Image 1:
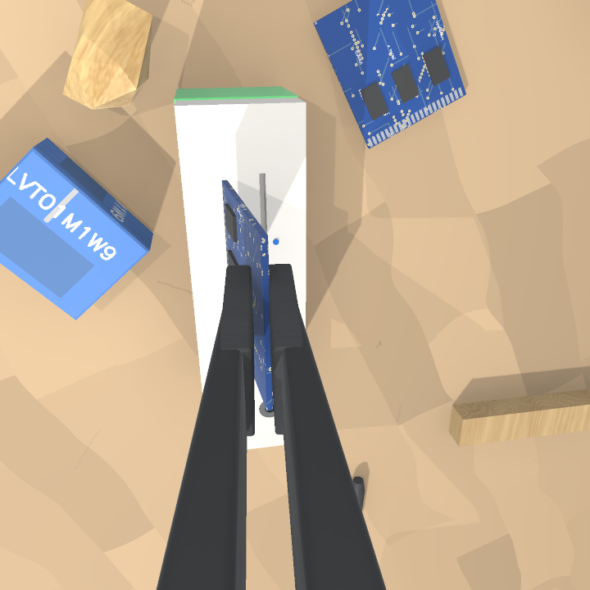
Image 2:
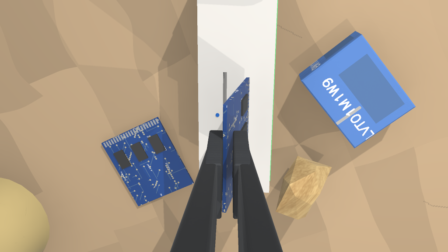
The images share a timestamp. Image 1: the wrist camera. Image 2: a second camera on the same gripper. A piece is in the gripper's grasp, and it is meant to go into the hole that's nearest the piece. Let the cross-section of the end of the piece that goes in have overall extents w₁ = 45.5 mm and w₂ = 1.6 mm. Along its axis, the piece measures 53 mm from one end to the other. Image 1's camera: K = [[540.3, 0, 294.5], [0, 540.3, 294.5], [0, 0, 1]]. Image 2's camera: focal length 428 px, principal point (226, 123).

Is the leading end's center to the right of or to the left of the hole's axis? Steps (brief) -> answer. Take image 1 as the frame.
Leading end at (228, 251), hole at (264, 242)
Gap along the axis ≈ 7.9 mm
Pushed straight in, it lands at (227, 243)
Its miss has a component of 36.2 px to the left
Scale that way ≈ 3.04 px/mm
Offset = 36.2 / 3.04 = 11.9 mm
So: left

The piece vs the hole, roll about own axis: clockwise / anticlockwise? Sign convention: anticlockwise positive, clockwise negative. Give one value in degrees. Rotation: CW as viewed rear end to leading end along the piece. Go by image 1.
0

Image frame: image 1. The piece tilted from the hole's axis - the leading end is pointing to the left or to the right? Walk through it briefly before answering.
Leading end at (228, 251)
50 mm back along its center line: (264, 324)
If it were straight, that would be at (241, 327)
The difference has a component of 22.6 px to the right
At about 4.3 px/mm, that's 22.6 / 4.3 = 5.3 mm
Its rear end leans asin(5.3 / 50) = 6° that way, so its leading end points to the left
So: left

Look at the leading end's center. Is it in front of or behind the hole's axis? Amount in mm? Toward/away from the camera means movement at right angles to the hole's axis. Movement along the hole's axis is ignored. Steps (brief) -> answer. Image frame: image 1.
Image 1: leading end at (228, 251), hole at (264, 242)
Image 2: leading end at (246, 121), hole at (224, 115)
Let g be the gap along the axis, d the offset away from image 1's camera, and s the offset to the right in image 1
s ≈ -11.9 mm
In image 1 it looks -1.0 mm out along the axis: 0.35 g + 0.93 d + 0.09 s = -1.0
In image 2 it looks -1.1 mm out along the axis: 0.3 g - 0.81 d + 0.5 s = -1.1
Solving: g = 8.1 mm, d = -3.0 mm
So: 3.0 mm in front

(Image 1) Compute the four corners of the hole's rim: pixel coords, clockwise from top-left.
(259, 173), (265, 173), (269, 303), (263, 304)

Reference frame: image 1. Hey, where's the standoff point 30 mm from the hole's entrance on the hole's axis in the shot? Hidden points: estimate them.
(277, 278)

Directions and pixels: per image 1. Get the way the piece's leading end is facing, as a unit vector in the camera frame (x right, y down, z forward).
[-0.27, -0.41, 0.87]

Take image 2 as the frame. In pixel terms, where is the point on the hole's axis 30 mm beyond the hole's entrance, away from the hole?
(217, 133)

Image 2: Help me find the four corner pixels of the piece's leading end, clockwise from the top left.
(246, 78), (249, 78), (247, 162), (244, 162)

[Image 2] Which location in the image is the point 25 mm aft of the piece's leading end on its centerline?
(237, 137)

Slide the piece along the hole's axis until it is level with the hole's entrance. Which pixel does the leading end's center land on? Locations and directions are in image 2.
(247, 117)

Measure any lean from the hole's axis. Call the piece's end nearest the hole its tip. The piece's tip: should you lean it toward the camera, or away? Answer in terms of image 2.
away

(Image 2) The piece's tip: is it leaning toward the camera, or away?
toward
